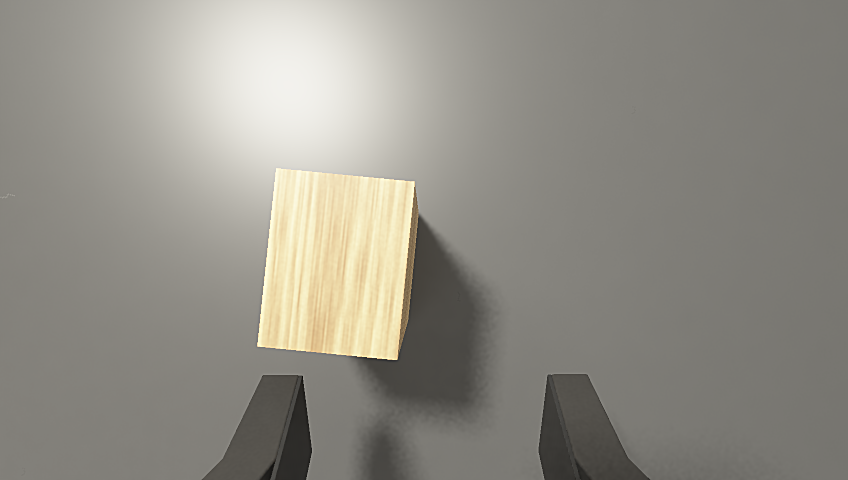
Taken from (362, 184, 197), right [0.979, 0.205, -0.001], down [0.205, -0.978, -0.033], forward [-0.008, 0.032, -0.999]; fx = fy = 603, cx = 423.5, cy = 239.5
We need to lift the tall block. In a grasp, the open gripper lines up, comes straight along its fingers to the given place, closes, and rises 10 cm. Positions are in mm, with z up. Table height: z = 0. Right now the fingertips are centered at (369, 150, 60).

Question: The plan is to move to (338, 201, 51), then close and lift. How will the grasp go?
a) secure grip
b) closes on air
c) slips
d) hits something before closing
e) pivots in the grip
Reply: a

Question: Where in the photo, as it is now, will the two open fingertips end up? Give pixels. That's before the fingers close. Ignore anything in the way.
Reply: (232, 172) and (449, 171)

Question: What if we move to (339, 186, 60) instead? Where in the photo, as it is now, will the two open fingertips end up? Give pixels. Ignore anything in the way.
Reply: (212, 229) and (445, 228)

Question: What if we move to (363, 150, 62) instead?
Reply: (279, 411) and (516, 410)
